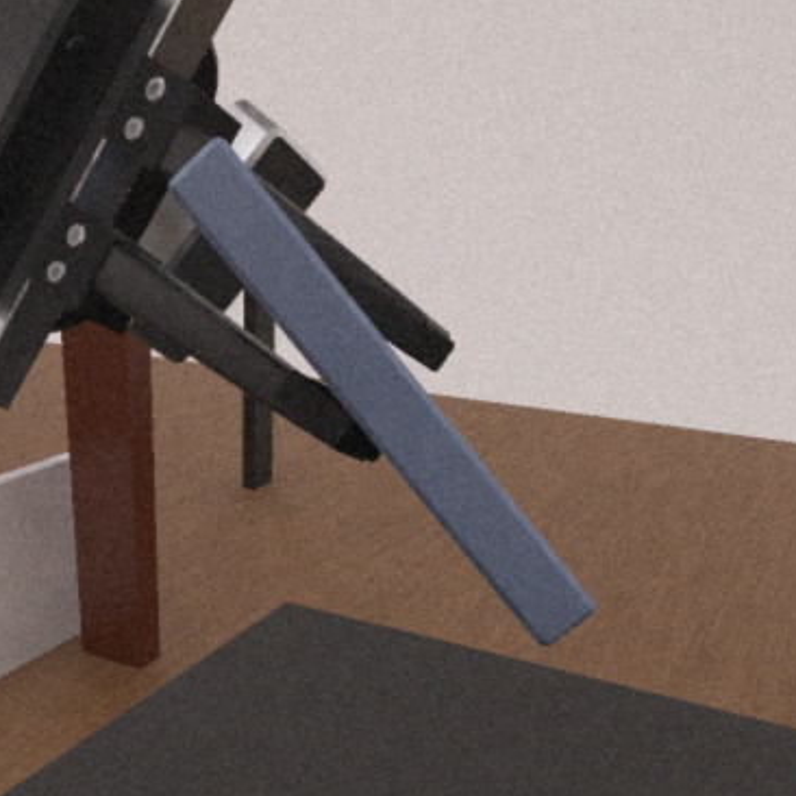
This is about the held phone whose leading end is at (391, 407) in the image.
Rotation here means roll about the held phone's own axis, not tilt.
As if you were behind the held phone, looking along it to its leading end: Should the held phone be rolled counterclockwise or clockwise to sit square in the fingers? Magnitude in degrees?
16° clockwise

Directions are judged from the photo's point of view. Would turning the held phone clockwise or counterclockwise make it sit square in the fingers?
Counterclockwise
